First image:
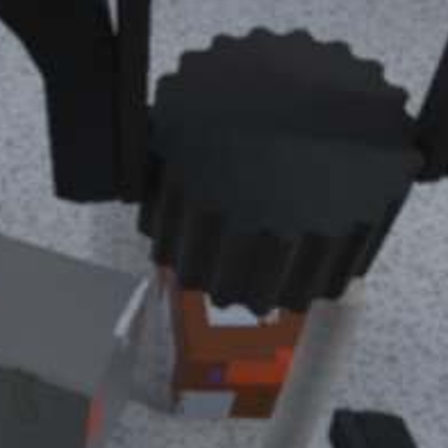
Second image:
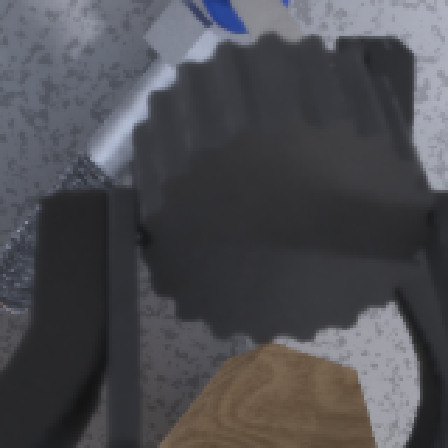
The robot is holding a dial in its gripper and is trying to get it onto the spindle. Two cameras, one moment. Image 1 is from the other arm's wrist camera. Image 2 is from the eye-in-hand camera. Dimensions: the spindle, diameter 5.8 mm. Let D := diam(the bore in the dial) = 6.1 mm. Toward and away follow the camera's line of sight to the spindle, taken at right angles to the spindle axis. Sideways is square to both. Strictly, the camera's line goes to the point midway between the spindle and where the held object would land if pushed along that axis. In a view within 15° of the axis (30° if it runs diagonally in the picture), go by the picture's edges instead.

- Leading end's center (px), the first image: (257, 211)
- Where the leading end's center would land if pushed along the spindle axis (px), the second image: (251, 121)
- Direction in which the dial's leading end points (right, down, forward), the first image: [0.01, 0.46, 0.89]
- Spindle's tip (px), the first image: (348, 280)
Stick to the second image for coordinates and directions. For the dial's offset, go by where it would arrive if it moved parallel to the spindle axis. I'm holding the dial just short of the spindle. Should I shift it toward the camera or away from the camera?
I should shift it away from the camera.
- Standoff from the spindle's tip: 6.7 mm
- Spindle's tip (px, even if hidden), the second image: (355, 149)
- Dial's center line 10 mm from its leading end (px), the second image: (282, 213)
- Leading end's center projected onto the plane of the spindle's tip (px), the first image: (245, 257)
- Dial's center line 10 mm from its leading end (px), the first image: (276, 150)
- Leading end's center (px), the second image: (265, 148)
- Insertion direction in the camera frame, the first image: [-0.03, 0.65, 0.76]
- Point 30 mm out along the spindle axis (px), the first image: (443, 35)
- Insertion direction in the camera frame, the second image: [-0.12, -0.40, 0.91]
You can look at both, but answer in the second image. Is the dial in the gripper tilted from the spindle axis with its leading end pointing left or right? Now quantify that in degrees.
Right, 9 degrees
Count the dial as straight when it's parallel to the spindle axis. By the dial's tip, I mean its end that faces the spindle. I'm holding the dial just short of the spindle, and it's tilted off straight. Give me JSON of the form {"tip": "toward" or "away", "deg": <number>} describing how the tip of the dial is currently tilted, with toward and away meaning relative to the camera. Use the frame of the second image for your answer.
{"tip": "toward", "deg": 10}
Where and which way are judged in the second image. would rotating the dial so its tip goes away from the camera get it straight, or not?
yes
